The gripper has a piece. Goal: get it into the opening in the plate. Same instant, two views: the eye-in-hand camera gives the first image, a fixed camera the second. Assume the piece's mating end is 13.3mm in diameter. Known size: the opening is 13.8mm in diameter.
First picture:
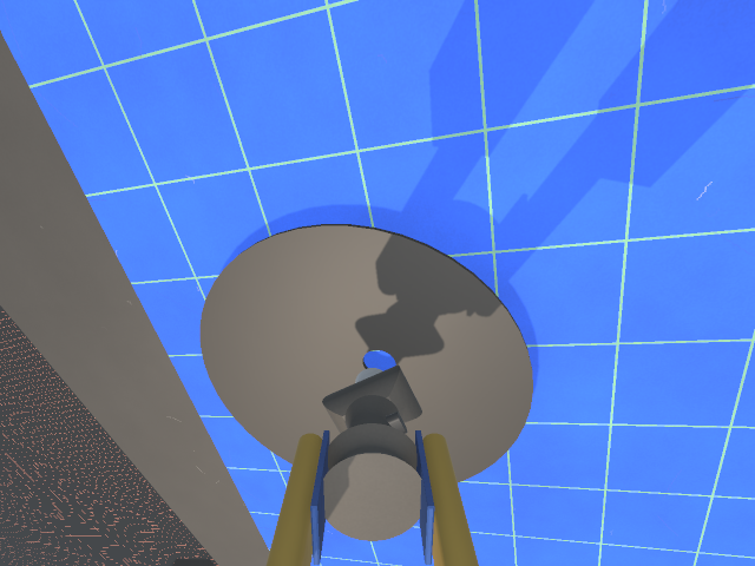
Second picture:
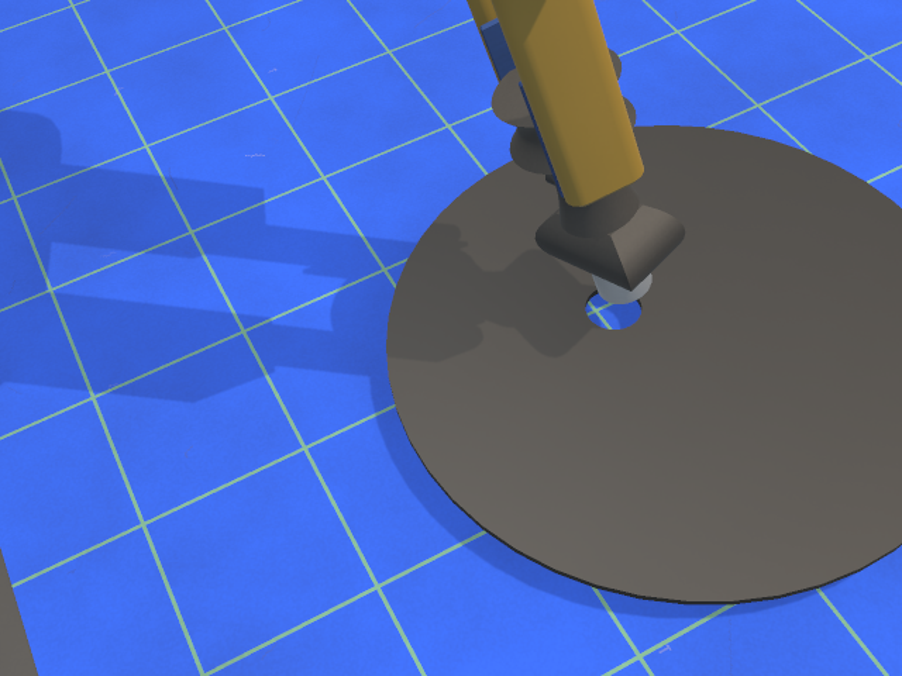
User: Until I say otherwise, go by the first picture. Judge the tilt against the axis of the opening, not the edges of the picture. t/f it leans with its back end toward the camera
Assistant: true
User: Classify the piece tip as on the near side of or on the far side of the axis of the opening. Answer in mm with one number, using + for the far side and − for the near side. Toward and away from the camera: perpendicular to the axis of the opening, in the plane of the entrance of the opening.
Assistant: 2.4
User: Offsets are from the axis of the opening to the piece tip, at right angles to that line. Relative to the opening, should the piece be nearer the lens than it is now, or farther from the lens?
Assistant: Nearer
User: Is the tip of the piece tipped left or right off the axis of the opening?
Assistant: Left
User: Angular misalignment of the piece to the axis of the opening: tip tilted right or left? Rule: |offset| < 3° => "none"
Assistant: Left
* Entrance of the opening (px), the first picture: (379, 363)
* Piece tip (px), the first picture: (372, 382)
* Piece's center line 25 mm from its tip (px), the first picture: (372, 420)
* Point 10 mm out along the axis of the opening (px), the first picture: (374, 380)
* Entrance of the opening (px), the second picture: (613, 307)
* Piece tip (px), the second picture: (625, 285)
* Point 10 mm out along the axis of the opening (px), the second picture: (615, 281)
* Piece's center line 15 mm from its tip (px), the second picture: (609, 240)
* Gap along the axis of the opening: 8.7 mm
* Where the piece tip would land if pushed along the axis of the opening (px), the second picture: (623, 307)
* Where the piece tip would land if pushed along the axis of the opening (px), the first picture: (376, 367)
